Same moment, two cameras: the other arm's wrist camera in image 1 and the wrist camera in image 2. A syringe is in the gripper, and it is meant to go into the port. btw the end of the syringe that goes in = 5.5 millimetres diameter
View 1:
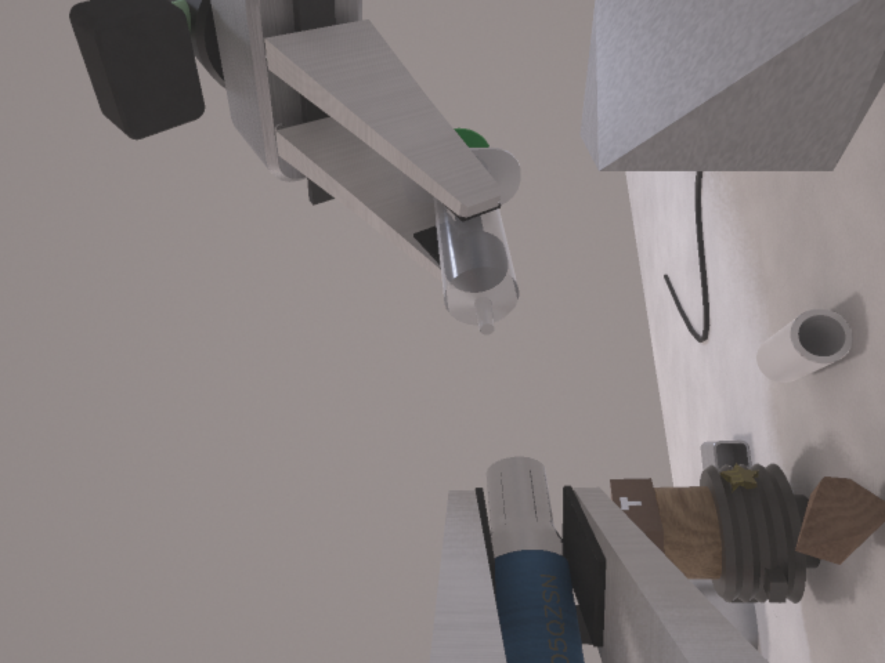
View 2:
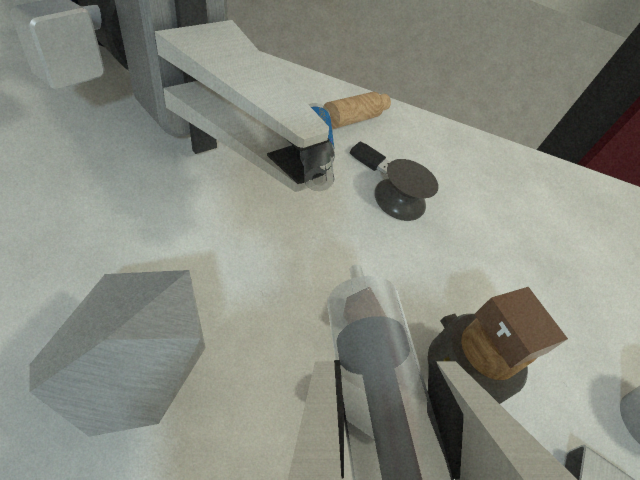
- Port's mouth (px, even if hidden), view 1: [515, 473]
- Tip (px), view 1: [487, 329]
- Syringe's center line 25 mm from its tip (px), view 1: [478, 277]
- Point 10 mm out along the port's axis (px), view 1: [511, 436]
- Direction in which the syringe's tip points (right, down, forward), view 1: [0.06, 0.68, -0.73]
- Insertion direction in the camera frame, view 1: [0.02, 0.71, -0.70]
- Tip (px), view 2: [355, 268]
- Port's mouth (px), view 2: [319, 179]
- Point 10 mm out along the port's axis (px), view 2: [320, 193]
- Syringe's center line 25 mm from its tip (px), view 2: [367, 324]
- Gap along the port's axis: 5.6 cm
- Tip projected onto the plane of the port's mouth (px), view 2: [342, 176]
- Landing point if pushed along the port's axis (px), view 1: [503, 496]
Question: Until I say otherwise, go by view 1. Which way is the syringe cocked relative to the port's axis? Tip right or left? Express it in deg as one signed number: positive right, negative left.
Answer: 3
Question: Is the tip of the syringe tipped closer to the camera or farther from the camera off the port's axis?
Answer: Closer
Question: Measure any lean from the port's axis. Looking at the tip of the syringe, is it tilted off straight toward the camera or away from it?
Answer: Toward
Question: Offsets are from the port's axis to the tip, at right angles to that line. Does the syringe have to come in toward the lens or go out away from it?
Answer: in
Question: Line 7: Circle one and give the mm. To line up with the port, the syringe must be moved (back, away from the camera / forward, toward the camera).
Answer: Forward, toward the camera, 10 mm
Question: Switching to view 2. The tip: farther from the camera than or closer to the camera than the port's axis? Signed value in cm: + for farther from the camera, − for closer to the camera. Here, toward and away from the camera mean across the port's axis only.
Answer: 0.0
